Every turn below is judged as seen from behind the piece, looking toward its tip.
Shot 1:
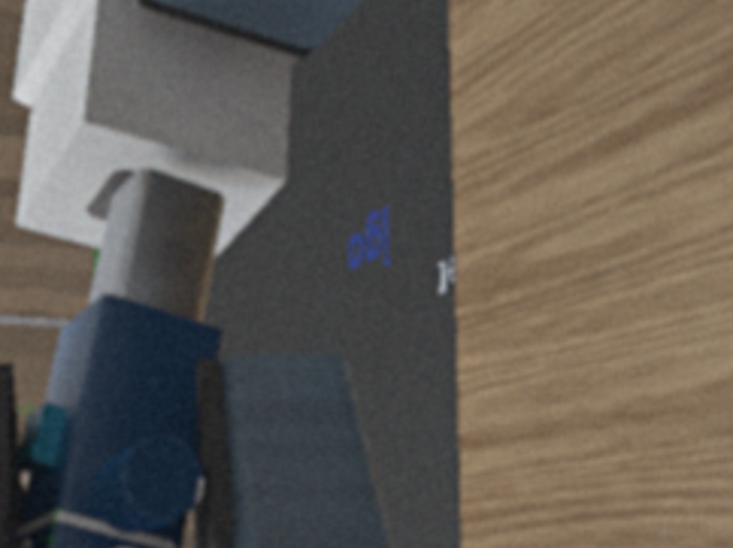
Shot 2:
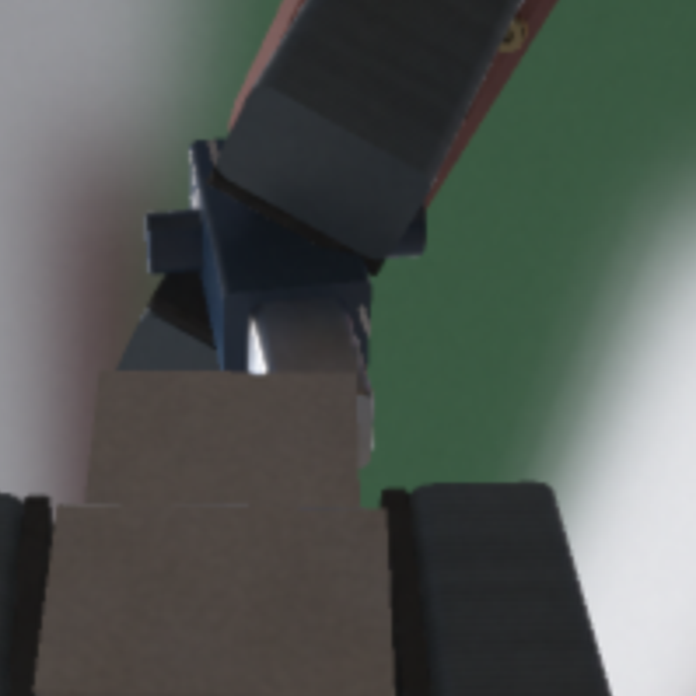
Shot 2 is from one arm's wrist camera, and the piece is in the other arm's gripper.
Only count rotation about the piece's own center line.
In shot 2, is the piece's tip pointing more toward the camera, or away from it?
toward
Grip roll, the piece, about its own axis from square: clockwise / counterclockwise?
clockwise
